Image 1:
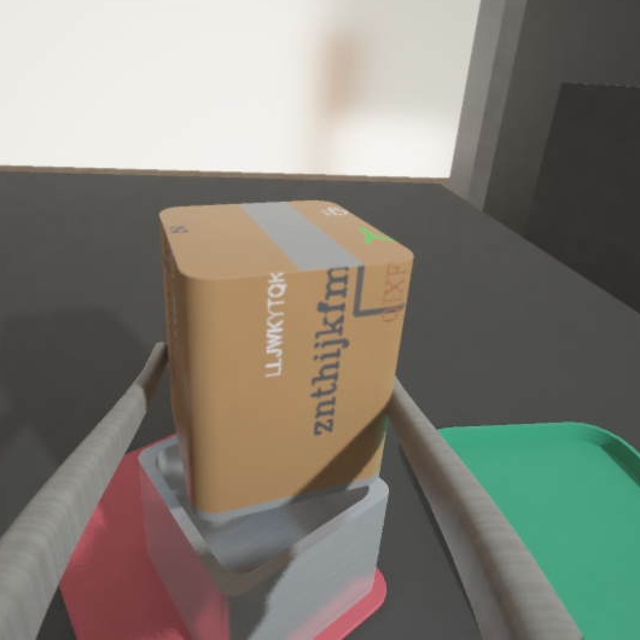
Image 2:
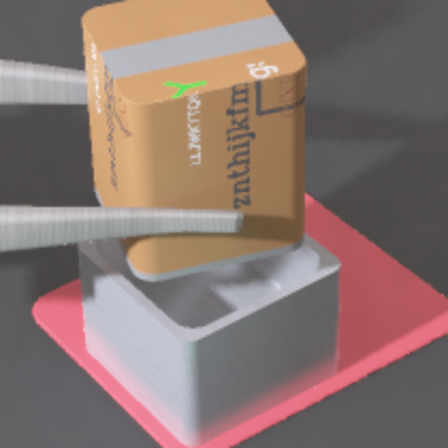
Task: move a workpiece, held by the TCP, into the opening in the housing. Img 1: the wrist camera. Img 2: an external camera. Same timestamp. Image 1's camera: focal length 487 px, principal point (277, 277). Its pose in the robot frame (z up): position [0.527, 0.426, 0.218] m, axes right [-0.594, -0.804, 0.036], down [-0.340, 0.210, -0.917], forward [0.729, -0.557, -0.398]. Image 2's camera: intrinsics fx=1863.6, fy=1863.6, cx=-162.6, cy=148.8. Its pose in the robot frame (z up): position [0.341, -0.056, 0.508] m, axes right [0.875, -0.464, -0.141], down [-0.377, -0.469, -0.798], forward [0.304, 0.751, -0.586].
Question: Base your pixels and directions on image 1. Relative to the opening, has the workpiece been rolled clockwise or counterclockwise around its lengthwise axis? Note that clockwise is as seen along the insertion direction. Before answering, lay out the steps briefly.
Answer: Across its lower end, its midline runs from (179, 451) to (346, 418)
Matched to the opening, that would run from (188, 471) to (332, 403)
So it's rolled about 19° clockwise
Final answer: clockwise

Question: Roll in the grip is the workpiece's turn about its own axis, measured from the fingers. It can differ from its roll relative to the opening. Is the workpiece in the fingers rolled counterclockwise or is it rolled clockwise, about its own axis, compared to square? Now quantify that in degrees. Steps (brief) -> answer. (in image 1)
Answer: Across its lower end, its midline runs from (179, 451) to (346, 418)
Square in the fingers, that would run from (180, 431) to (354, 436)
So it's rolled about 18° counterclockwise
Final answer: counterclockwise, 18 degrees

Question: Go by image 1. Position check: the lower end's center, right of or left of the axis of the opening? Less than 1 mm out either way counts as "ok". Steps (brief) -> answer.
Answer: Lower end at (267, 433), opening at (260, 471)
Gap along the axis ≈ 19.3 mm
Pushed straight in, it lands at (266, 477)
Its miss has a component of 6.0 px right
Scale that way ≈ 2.85 px/mm
Offset = 6.0 / 2.85 = 2.1 mm
Final answer: right

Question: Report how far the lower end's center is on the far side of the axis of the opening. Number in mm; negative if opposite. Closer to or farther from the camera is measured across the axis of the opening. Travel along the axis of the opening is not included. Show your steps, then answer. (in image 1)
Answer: Image 1: lower end at (267, 433), opening at (260, 471)
Image 2: lower end at (196, 213), opening at (206, 253)
Let g be the gap along the axis, d the offset away from image 1's camera, and s the offset to the right in image 1
s ≈ 2.1 mm
In image 1 it looks 11.7 mm out along the axis: 0.7 g + 0.71 d - 0.01 s = 11.7
In image 2 it looks -2.7 mm across the axis (right is positive): 1.0 d - 0.01 s = -2.7
Solving: g = 19.5 mm, d = -2.7 mm
Final answer: -2.7

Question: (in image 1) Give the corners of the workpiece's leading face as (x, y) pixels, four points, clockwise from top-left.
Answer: (169, 395), (315, 372), (388, 480), (194, 527)

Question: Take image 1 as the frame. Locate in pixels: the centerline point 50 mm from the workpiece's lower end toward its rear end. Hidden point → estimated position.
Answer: (272, 298)

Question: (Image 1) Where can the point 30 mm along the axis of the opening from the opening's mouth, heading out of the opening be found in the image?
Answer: (262, 402)

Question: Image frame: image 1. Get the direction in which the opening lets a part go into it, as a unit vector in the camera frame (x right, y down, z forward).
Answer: [-0.04, 0.92, 0.40]

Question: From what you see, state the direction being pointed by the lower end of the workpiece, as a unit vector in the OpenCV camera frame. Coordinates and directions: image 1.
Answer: [-0.04, 0.92, 0.40]

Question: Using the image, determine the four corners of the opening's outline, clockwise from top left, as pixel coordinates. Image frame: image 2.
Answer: (87, 243), (222, 180), (330, 263), (188, 334)

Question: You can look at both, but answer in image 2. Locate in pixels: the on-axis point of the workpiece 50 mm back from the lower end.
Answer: (192, 92)

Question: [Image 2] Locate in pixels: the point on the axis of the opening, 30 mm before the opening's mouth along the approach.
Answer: (204, 184)

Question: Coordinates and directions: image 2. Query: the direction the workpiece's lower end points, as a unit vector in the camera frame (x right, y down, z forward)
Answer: [0.14, 0.80, 0.59]

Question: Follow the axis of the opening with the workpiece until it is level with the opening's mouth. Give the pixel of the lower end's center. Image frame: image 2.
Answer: (198, 257)
